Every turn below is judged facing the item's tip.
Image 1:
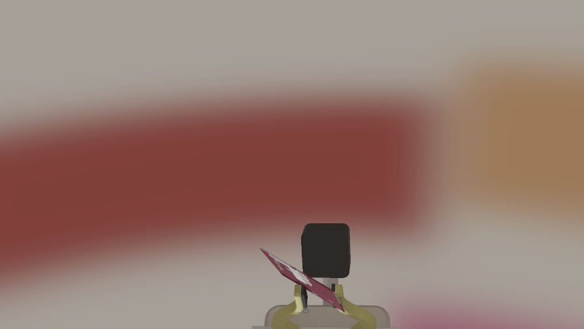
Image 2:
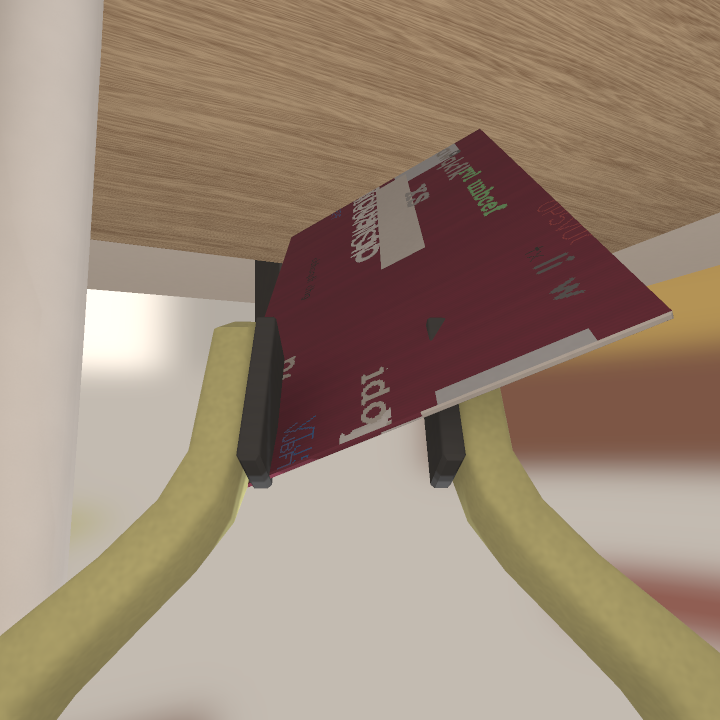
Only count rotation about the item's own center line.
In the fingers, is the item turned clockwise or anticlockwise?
clockwise
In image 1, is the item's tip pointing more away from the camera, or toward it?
toward
